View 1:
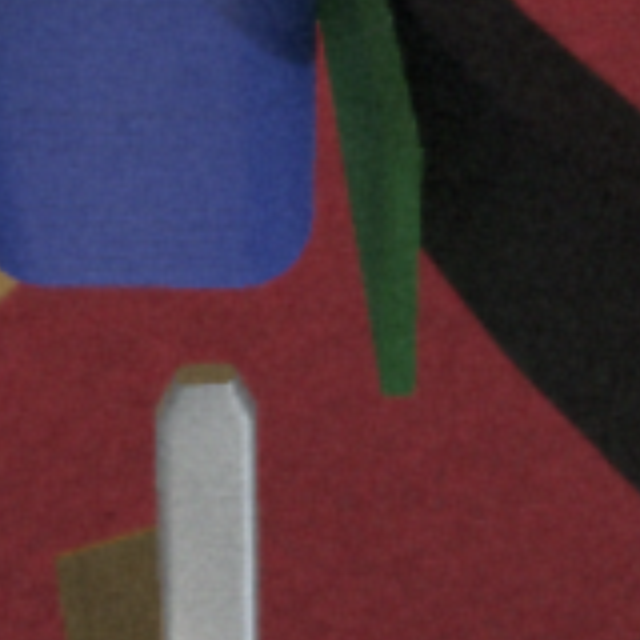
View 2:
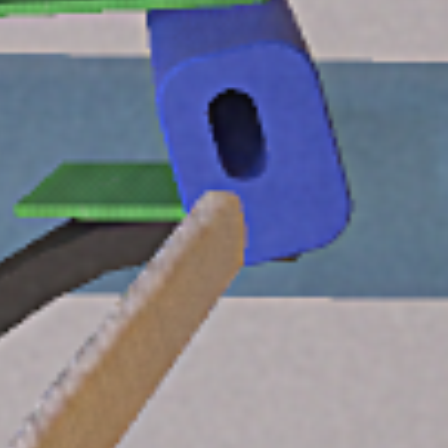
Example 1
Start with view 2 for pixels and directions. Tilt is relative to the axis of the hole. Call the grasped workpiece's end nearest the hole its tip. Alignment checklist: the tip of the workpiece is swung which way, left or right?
right
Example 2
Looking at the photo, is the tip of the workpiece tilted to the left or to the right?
To the right.
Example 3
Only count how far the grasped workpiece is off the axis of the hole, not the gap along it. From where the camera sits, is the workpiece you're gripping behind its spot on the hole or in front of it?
In front
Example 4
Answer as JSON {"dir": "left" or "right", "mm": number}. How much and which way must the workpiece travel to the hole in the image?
{"dir": "right", "mm": 2.3}
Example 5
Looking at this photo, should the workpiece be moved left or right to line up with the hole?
It should be moved right.
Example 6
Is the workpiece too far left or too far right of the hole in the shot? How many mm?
Left, 2.3 mm
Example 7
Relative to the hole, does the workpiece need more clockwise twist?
No.
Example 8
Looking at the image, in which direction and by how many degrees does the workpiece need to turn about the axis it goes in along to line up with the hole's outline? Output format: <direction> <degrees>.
counterclockwise 4
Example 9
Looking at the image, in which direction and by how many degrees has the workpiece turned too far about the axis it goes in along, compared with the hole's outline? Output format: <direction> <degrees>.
clockwise 4
